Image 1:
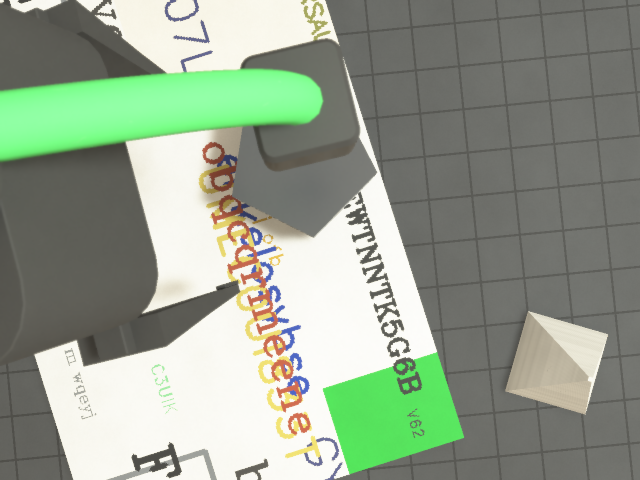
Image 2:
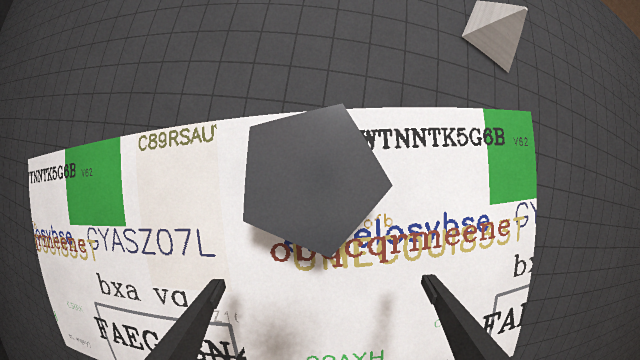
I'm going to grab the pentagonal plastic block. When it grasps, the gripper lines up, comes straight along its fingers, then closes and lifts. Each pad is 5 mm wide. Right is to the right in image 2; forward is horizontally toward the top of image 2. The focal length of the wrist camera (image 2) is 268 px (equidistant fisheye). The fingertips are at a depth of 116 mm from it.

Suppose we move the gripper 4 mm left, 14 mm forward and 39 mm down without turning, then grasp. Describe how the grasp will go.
It slips out as the fingers close.

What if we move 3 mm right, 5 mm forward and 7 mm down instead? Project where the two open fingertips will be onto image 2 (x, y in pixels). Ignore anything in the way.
(235, 269) and (422, 264)
